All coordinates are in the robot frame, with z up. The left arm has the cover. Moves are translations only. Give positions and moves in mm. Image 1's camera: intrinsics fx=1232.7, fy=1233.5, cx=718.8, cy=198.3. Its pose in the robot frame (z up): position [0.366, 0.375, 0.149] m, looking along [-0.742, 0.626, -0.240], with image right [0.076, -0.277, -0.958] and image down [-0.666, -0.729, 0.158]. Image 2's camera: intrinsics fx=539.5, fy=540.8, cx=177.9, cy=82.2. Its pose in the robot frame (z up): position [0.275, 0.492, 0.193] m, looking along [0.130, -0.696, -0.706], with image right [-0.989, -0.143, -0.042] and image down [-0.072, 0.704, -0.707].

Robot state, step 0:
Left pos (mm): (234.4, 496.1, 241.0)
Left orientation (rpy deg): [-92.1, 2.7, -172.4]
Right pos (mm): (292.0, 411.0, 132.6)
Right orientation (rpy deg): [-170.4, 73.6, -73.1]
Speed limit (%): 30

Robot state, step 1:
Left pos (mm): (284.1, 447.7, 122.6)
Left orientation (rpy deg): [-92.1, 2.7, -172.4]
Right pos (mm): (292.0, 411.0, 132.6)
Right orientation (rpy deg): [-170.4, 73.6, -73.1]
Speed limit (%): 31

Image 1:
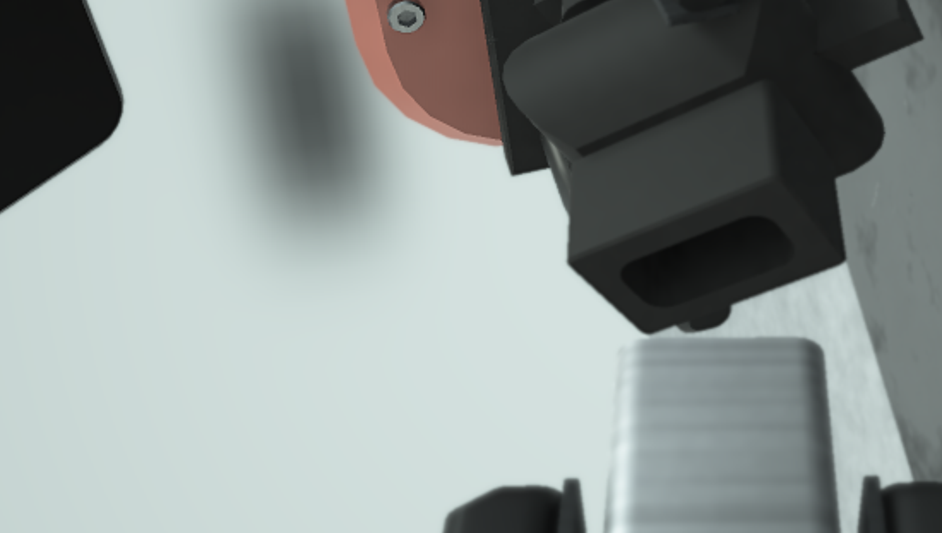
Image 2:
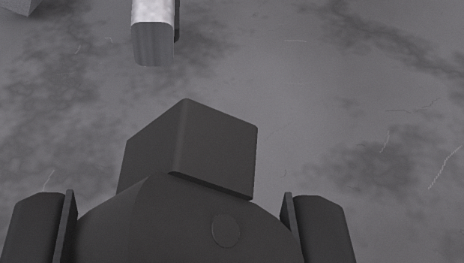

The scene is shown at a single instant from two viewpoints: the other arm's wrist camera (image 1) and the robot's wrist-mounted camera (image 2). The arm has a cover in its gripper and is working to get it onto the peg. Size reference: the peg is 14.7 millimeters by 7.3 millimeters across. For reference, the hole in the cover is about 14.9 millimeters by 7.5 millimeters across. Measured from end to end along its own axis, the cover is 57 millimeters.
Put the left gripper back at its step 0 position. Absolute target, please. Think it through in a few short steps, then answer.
Now at (284.1, 447.7, 122.6)
Move by (-49.7, 48.4, 118.4)
x: 284.1 - 49.7 = 234.4
y: 447.7 + 48.4 = 496.1
z: 122.6 + 118.4 = 241.0
=> (234.4, 496.1, 241.0)
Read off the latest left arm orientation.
[-92.1, 2.7, -172.4]
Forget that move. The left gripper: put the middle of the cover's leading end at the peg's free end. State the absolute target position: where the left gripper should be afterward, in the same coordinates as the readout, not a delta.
(292.5, 431.6, 126.8)
